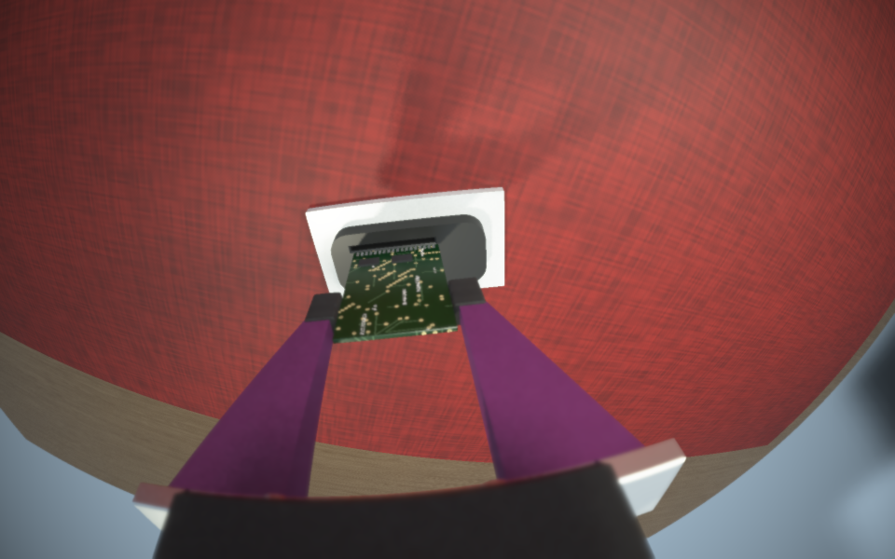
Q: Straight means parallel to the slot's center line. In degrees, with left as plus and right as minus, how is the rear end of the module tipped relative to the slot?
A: -2°

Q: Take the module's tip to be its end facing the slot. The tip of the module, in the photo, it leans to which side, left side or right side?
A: left

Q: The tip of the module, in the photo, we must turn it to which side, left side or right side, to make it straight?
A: right

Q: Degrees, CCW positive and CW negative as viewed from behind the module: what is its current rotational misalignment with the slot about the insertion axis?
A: -2°

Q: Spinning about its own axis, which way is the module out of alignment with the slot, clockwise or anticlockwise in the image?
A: It's out clockwise.

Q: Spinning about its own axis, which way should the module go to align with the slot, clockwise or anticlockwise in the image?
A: It should go anticlockwise.

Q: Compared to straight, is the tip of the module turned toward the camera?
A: No

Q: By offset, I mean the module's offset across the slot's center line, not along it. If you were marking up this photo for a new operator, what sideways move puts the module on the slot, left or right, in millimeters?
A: Left, 2.1 mm
